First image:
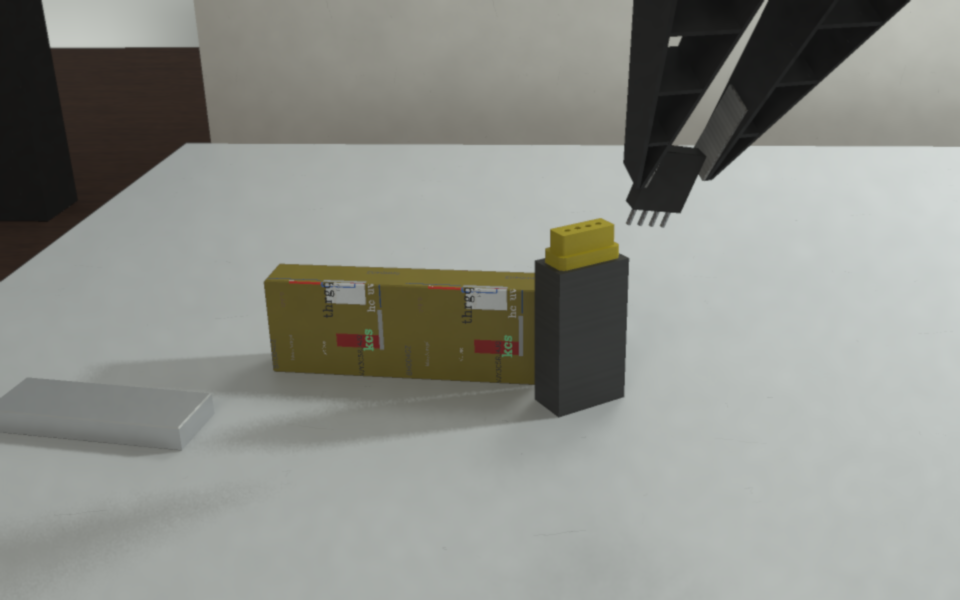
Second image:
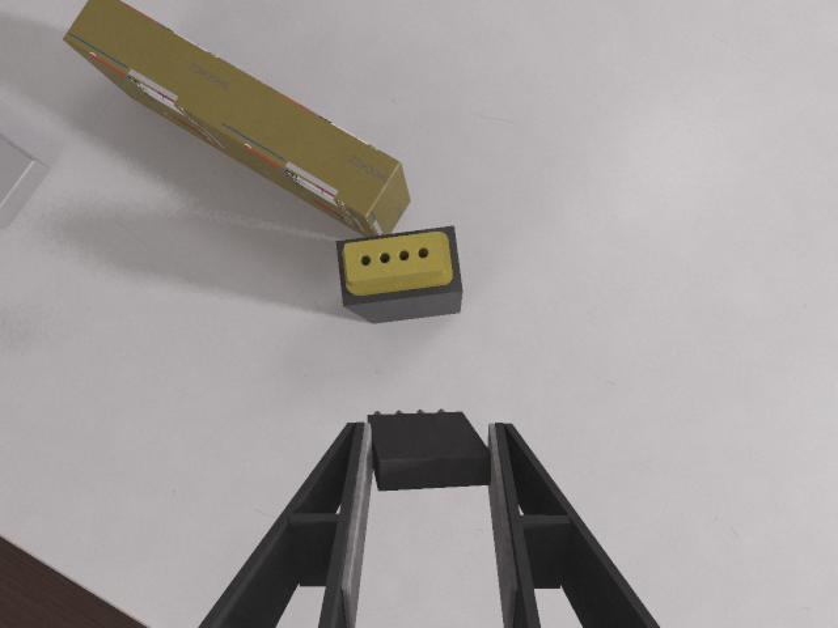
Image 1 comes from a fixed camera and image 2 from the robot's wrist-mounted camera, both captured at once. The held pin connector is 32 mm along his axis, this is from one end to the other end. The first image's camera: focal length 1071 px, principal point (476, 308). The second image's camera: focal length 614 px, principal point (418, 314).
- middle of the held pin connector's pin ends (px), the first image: (645, 225)
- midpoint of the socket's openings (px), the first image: (582, 226)
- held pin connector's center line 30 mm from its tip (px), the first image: (676, 154)
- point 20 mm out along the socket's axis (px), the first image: (583, 179)
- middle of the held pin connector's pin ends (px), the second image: (409, 414)
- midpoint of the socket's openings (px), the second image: (393, 256)
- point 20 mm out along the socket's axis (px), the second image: (385, 240)
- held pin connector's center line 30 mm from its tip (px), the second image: (433, 468)
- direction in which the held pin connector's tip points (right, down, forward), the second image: [-0.17, -0.18, 0.97]
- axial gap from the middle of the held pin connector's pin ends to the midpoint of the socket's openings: 12.4 mm
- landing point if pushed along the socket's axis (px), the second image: (413, 410)
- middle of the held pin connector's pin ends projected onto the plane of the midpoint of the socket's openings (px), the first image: (643, 256)

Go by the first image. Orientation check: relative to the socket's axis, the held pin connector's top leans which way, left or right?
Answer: right

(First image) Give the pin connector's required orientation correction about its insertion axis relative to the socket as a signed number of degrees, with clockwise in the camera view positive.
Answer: -7.4°

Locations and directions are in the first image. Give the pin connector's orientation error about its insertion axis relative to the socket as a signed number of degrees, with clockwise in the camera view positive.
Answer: 7.4°

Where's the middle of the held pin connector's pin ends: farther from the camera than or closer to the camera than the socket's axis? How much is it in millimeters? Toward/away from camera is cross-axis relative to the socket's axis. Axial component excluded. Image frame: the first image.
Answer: closer, 32.1 mm

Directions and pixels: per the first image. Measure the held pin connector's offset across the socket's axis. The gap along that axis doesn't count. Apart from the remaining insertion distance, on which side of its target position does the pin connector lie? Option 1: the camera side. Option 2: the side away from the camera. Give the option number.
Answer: 1

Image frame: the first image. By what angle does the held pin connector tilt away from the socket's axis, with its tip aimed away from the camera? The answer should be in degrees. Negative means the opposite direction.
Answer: 7.7

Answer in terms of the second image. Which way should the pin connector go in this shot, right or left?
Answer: It should go left.

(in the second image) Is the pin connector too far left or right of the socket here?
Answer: right
